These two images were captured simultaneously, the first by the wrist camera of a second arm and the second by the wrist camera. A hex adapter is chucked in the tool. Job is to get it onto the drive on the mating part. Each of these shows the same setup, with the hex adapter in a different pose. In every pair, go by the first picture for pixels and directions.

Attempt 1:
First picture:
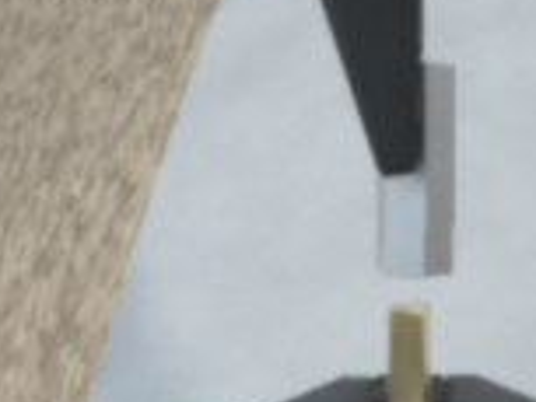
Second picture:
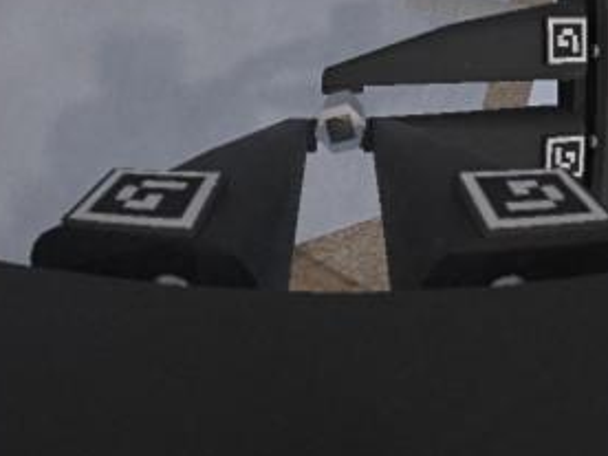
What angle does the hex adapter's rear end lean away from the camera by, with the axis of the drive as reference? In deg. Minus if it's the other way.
2
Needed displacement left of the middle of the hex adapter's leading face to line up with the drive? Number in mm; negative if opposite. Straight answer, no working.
1
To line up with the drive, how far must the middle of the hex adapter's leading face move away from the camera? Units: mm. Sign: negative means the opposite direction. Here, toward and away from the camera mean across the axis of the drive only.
-2
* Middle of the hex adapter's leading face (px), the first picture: (414, 273)

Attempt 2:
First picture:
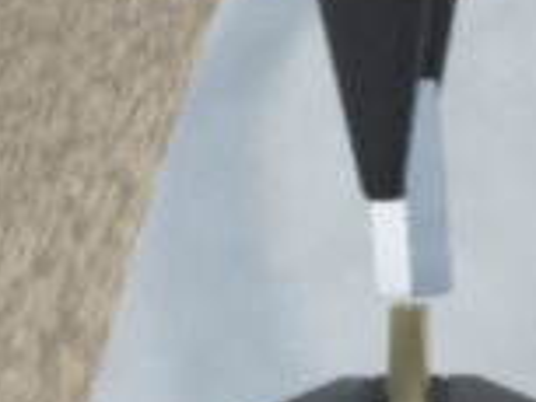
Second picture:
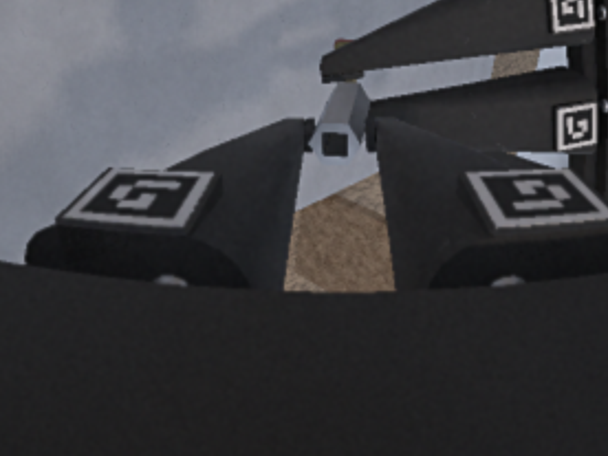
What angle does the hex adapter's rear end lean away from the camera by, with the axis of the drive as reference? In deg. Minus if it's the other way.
8
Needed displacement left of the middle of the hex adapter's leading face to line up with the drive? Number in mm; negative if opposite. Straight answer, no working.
1
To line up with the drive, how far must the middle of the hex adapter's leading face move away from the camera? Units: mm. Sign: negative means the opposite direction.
0
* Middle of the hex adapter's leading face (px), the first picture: (416, 294)

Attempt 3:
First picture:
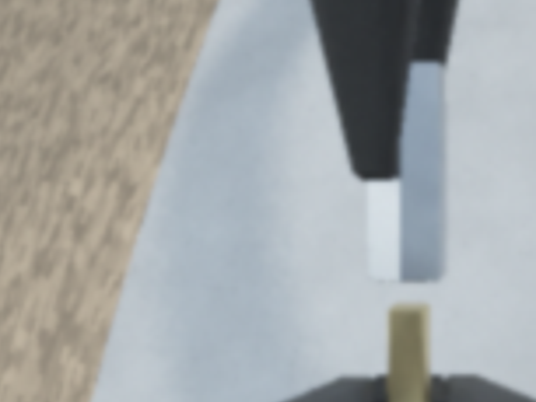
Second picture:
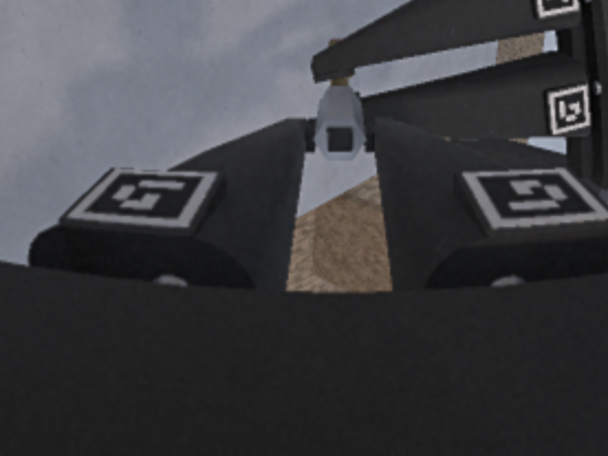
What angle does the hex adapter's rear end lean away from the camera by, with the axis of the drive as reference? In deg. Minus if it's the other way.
0
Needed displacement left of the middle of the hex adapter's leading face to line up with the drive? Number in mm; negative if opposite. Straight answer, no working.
0
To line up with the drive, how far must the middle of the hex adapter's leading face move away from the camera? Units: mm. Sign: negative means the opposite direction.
0
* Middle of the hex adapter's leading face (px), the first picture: (408, 277)

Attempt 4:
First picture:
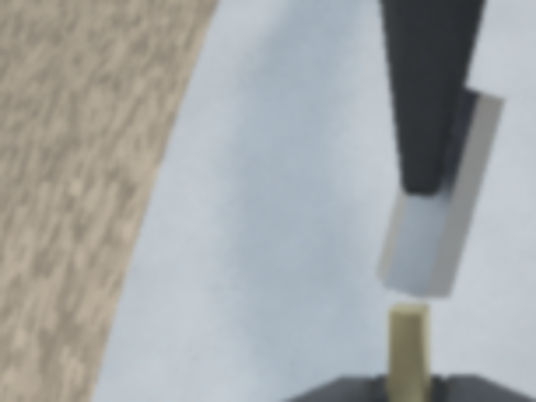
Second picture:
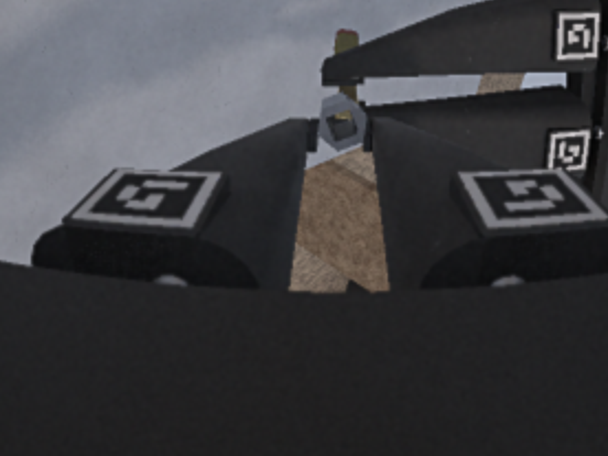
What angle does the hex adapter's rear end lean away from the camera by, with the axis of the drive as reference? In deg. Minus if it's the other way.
-3
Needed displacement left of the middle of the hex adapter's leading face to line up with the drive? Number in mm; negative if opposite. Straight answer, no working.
1
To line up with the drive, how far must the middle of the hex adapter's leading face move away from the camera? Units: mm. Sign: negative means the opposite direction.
-3
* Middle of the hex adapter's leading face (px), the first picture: (412, 288)

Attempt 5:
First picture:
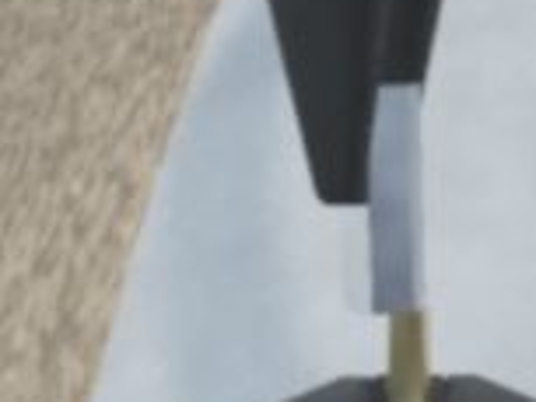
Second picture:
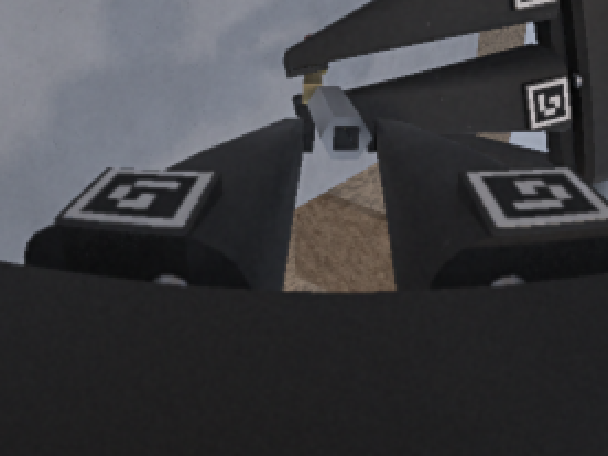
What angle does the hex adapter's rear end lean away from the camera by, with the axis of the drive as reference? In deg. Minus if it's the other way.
-7
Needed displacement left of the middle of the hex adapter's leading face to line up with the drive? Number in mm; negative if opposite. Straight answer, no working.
-4
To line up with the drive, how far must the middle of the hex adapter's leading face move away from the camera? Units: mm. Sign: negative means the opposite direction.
4
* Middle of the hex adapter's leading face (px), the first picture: (385, 303)
